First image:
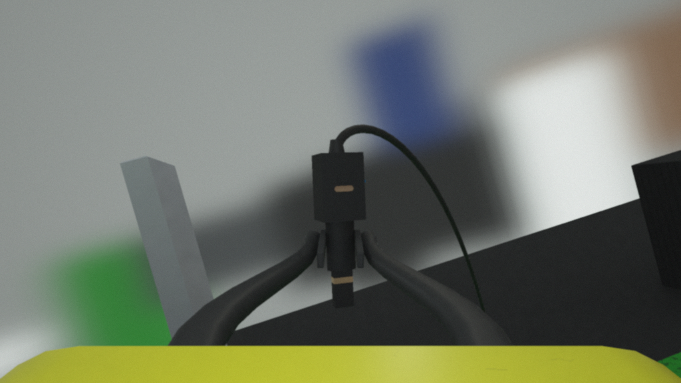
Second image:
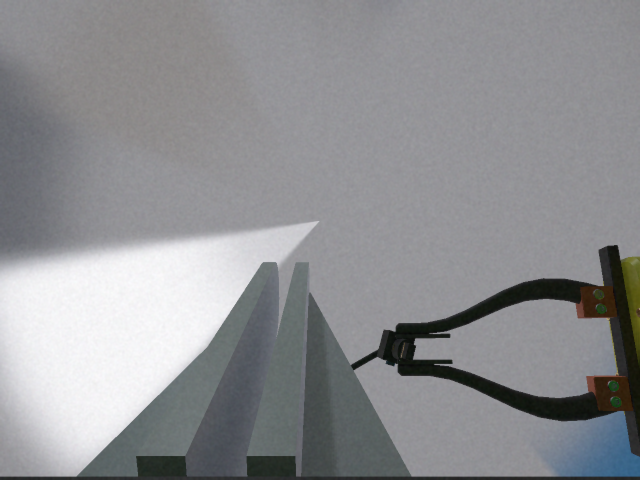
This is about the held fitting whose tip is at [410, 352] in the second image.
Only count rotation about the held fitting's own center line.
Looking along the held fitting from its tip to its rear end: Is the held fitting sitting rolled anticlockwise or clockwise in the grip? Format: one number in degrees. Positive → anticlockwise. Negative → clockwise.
-17
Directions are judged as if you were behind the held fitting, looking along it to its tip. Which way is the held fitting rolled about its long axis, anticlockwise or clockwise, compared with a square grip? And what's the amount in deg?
anticlockwise, 17°
